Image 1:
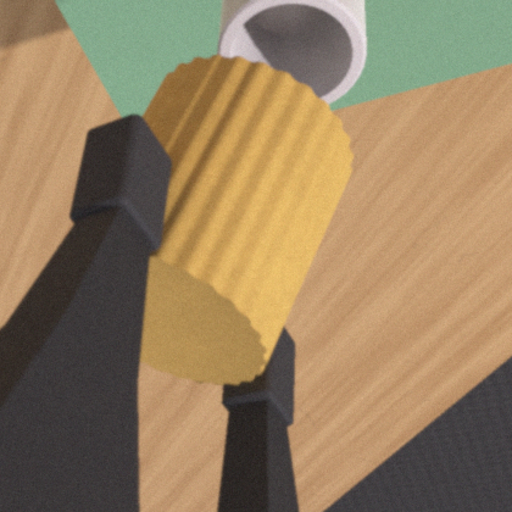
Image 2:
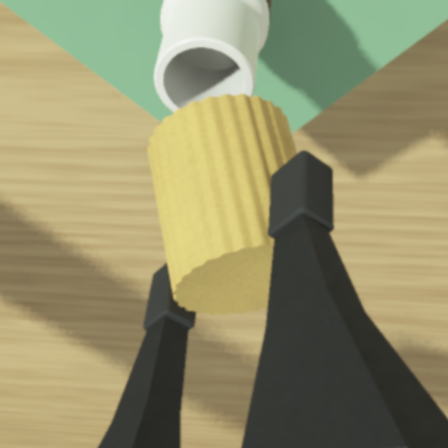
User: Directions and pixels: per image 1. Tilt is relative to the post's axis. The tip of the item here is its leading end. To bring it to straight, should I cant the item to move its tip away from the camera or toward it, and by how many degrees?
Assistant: Tip away from the camera, 8°
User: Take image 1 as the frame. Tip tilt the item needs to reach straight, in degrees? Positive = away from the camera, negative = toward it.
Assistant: +8°
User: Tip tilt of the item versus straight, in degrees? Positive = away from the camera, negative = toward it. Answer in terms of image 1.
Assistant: -8°
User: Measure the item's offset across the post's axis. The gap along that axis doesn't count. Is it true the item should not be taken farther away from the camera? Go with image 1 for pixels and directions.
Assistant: Yes
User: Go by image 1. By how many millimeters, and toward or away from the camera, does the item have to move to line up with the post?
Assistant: 2 mm toward the camera.
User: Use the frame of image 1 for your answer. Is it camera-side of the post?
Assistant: No.
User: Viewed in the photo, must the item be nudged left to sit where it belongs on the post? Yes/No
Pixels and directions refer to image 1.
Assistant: No
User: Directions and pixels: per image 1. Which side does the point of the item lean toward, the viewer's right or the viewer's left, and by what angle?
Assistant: The viewer's right, 19°
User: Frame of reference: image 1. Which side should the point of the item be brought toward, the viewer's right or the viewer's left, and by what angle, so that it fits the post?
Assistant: The viewer's left, 19°
